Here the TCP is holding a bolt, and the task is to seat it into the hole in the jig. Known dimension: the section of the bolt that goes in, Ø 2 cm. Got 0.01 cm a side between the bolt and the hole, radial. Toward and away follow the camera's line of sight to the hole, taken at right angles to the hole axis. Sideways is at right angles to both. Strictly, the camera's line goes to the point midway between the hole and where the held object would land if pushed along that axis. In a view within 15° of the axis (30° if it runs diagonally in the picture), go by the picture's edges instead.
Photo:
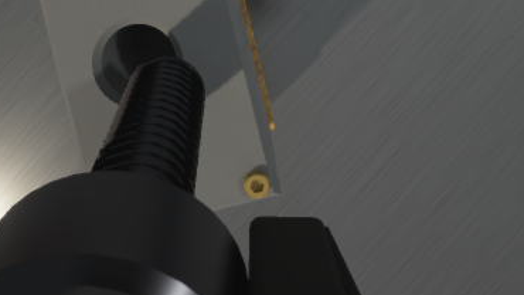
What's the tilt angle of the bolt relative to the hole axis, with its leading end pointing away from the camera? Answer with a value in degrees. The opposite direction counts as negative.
-8
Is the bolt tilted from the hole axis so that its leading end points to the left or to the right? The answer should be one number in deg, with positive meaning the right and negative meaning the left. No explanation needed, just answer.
-5
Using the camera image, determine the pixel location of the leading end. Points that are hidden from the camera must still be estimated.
(167, 91)
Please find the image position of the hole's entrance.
(137, 63)
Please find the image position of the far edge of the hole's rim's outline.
(118, 96)
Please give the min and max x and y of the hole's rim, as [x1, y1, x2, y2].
[99, 25, 175, 101]
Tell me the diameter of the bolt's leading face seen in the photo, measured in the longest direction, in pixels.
72 px
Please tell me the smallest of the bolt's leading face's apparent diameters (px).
66 px
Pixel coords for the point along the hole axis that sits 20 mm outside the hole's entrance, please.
(121, 85)
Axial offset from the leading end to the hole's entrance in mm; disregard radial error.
6.2 mm
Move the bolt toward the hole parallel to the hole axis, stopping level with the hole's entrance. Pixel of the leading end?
(170, 84)
